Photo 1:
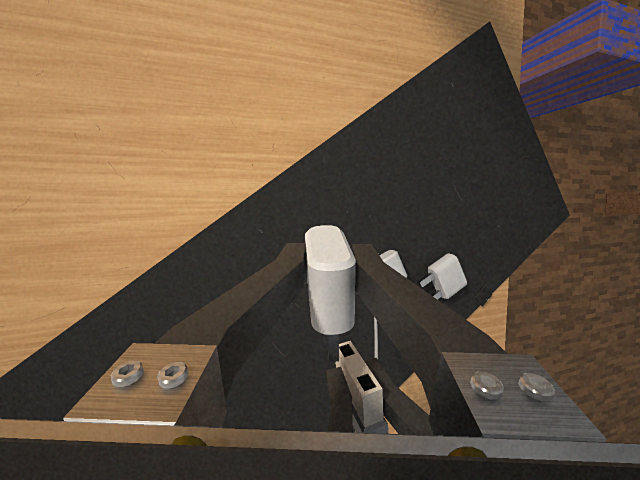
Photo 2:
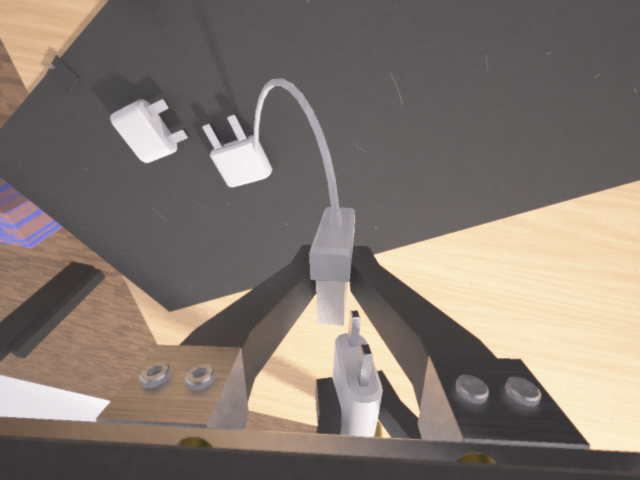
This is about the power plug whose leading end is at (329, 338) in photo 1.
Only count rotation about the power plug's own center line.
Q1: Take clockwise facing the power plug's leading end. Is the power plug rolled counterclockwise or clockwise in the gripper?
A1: clockwise
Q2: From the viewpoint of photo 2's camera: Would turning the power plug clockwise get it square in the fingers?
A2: no
